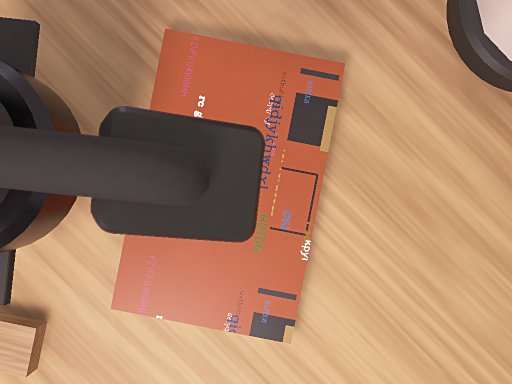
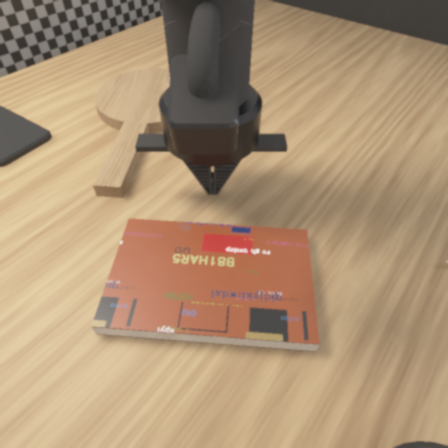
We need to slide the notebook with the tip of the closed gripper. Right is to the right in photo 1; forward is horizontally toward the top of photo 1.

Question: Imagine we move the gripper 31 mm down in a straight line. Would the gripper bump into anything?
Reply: Yes
